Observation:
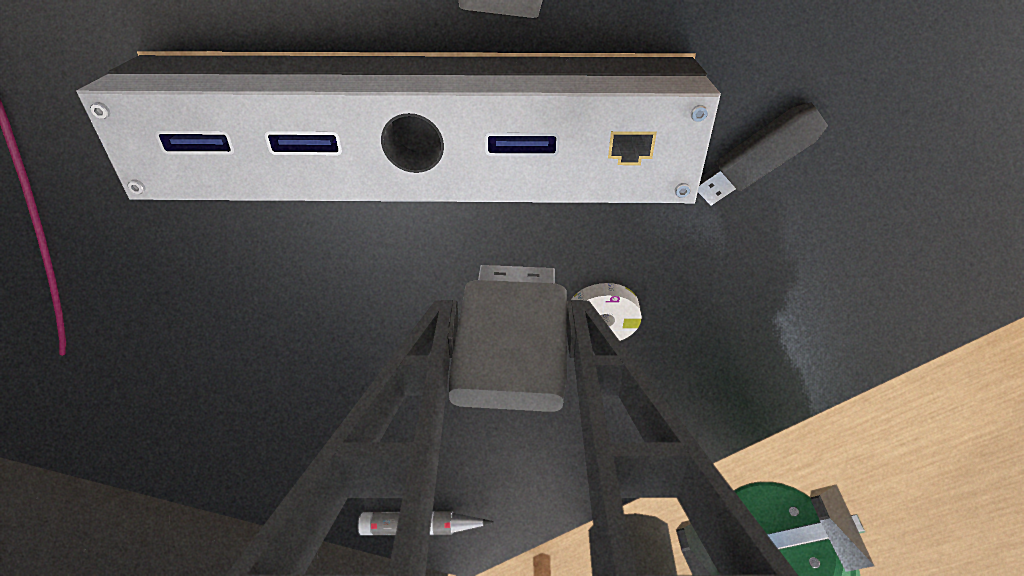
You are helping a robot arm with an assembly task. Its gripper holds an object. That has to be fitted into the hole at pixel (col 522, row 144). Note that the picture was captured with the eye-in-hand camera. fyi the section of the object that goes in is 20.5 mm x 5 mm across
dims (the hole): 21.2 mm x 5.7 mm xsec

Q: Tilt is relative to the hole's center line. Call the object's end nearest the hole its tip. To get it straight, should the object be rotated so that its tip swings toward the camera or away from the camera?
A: Away from the camera

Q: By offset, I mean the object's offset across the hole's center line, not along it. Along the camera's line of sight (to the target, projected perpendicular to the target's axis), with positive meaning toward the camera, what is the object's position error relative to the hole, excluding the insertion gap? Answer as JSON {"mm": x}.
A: {"mm": -20.2}

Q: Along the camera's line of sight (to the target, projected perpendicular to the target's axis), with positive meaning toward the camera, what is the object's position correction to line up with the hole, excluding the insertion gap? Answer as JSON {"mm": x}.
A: {"mm": 20.2}

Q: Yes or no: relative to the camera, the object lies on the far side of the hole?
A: Yes

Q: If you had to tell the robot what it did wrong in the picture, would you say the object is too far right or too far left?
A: I'd say it's too far left.

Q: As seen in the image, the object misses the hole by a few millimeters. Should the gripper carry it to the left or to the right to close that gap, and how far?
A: To the right, 1.2 mm

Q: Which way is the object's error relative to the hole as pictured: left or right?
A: Left

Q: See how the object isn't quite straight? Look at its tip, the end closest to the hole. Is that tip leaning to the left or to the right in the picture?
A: Right
